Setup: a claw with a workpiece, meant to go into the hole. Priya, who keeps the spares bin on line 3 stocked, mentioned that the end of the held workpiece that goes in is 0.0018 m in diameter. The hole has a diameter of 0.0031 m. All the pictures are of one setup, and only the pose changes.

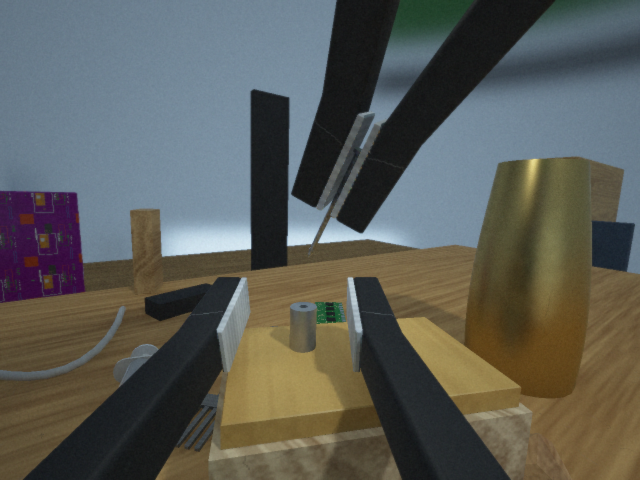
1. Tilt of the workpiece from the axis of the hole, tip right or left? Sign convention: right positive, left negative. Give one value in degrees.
-20
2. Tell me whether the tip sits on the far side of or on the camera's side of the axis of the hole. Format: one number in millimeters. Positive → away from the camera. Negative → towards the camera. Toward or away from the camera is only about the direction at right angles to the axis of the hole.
1.2
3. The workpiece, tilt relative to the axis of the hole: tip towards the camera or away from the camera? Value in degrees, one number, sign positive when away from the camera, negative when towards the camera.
25
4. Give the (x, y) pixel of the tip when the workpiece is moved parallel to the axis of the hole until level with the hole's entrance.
[307, 305]

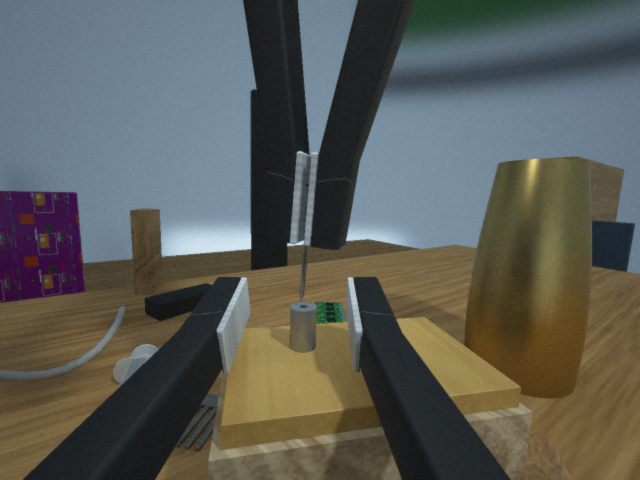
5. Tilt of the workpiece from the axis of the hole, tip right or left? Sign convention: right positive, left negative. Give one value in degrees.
-4
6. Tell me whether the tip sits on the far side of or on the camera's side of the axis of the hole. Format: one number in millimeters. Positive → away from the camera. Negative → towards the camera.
-0.4
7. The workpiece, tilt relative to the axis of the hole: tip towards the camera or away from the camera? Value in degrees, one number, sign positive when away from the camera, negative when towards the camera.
1
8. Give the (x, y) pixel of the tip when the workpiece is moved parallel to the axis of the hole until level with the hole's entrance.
[301, 306]

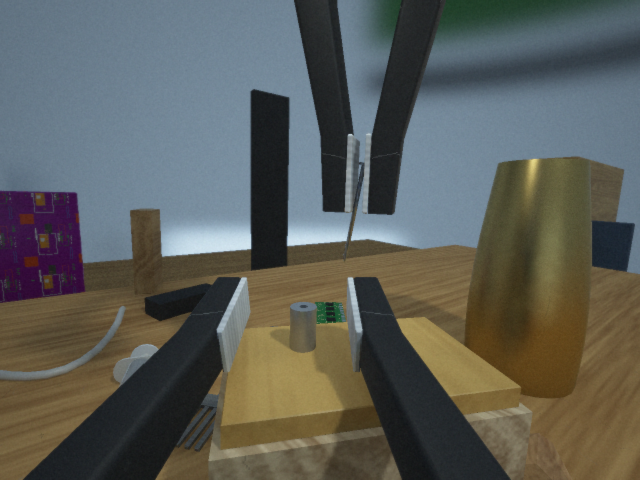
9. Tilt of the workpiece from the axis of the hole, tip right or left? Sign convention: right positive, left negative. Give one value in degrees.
-9
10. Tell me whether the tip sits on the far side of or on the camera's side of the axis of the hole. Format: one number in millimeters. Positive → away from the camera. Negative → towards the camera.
22.1
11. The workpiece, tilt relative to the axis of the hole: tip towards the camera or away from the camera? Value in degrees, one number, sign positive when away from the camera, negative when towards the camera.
3
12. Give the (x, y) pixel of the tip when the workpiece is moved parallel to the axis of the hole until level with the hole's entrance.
[343, 289]

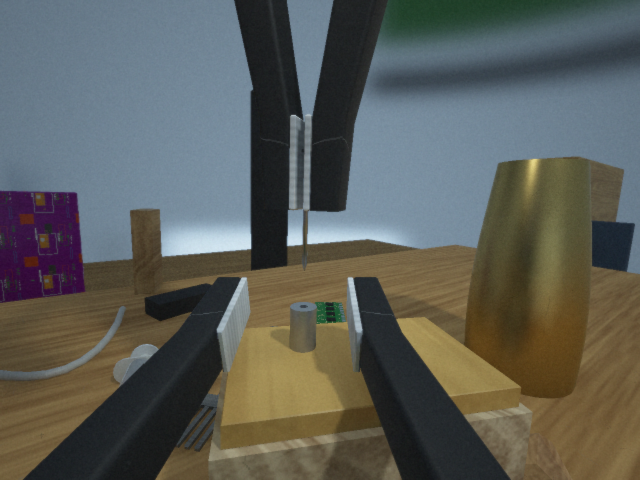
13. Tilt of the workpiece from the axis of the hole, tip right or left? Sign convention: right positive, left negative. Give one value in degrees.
0
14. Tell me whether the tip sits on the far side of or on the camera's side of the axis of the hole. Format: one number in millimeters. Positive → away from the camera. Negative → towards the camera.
0.0
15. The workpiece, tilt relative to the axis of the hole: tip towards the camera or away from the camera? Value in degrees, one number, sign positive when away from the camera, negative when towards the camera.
0
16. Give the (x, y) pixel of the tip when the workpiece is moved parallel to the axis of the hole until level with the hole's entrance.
[303, 306]

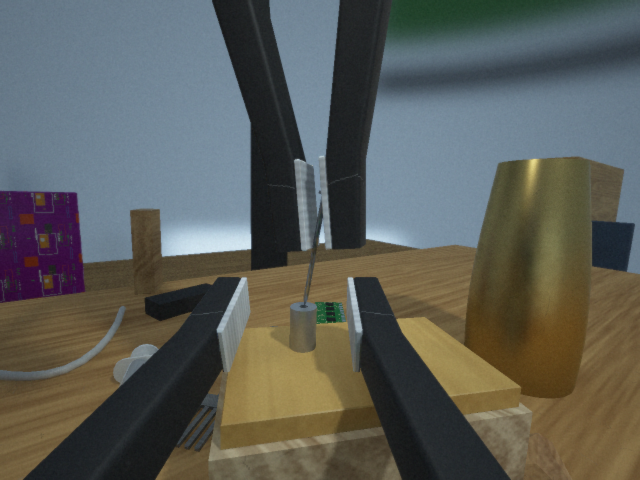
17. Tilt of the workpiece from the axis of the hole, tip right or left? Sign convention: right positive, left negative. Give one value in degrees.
-8
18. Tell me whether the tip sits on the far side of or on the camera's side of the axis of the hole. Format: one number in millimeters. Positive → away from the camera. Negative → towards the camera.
1.0
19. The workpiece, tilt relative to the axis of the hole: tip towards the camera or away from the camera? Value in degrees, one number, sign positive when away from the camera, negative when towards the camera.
6
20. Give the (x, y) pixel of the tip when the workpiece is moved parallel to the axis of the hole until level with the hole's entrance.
[304, 305]

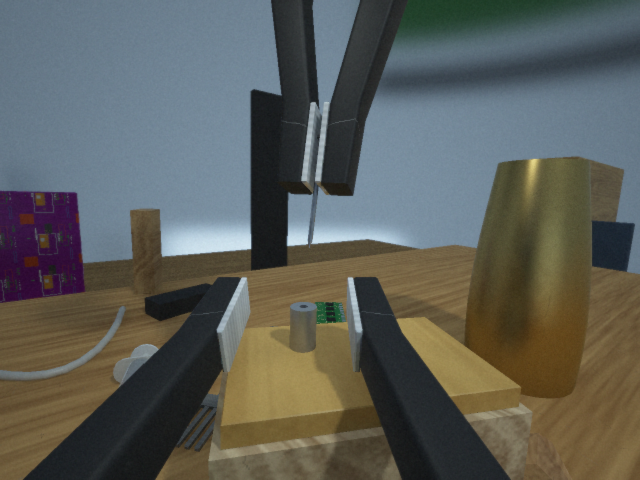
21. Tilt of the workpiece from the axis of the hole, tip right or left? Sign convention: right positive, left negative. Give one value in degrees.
-5
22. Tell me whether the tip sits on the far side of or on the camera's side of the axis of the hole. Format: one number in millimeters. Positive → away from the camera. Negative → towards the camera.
0.5
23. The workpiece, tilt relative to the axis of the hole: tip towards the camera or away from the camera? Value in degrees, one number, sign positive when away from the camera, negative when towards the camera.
-16
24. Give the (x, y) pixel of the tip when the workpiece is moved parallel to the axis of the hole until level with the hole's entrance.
[307, 306]

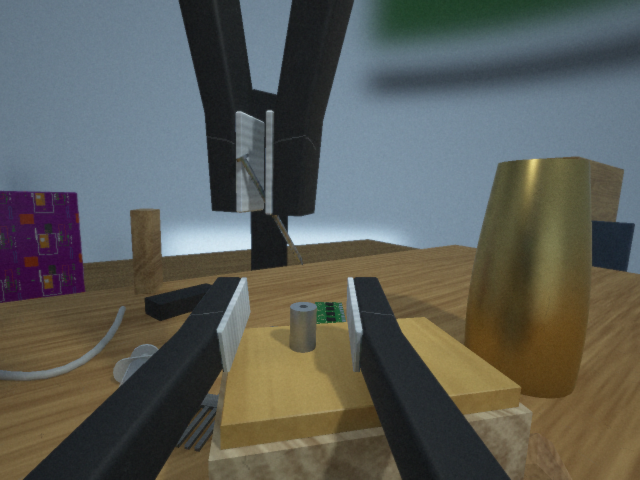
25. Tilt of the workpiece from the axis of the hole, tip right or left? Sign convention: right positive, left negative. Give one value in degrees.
27
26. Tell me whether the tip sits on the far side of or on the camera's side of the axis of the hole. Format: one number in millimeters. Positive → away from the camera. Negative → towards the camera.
-0.7
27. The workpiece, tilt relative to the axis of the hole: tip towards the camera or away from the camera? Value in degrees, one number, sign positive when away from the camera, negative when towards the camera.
18
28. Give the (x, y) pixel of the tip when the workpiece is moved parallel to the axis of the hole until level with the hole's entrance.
[302, 307]
